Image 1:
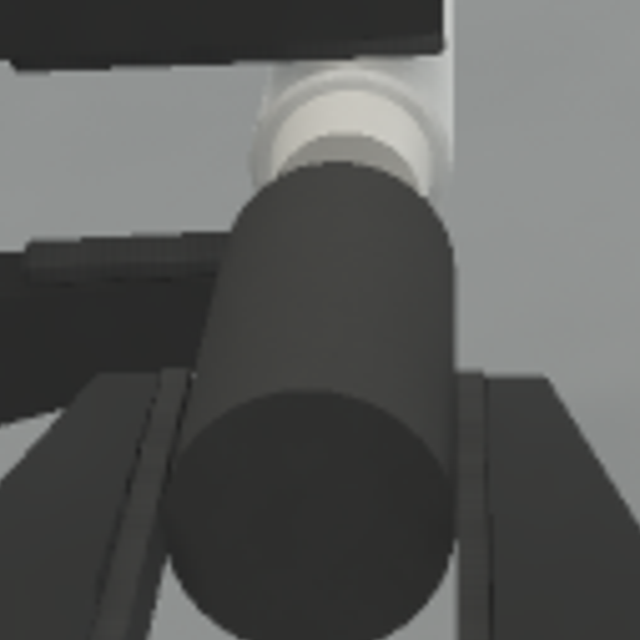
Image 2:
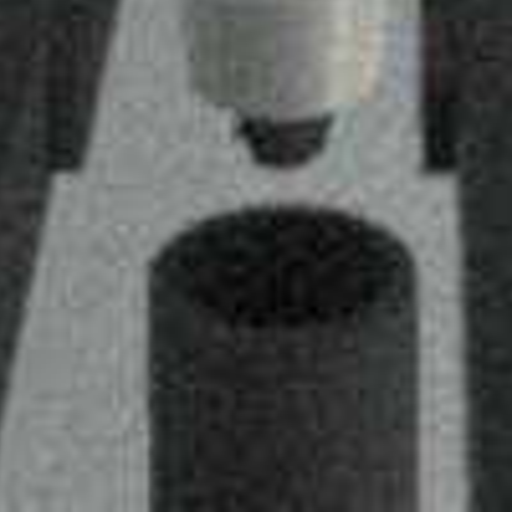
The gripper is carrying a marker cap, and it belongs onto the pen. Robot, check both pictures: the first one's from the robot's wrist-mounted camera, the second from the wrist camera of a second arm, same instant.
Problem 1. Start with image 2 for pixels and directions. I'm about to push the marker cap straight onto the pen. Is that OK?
Yes. It's lined up and straight, so push it straight on.
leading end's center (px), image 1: (338, 269)
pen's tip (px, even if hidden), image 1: (343, 230)
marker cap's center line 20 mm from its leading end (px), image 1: (324, 394)
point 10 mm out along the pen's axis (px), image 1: (337, 284)
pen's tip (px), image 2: (281, 156)
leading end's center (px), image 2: (282, 268)
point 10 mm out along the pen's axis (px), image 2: (283, 309)
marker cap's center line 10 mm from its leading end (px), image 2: (283, 420)
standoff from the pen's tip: 7.3 mm
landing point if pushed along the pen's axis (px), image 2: (281, 156)
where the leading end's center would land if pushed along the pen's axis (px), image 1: (343, 230)
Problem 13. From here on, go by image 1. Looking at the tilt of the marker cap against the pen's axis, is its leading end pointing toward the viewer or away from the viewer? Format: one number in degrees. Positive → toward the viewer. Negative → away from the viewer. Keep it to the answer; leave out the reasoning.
0
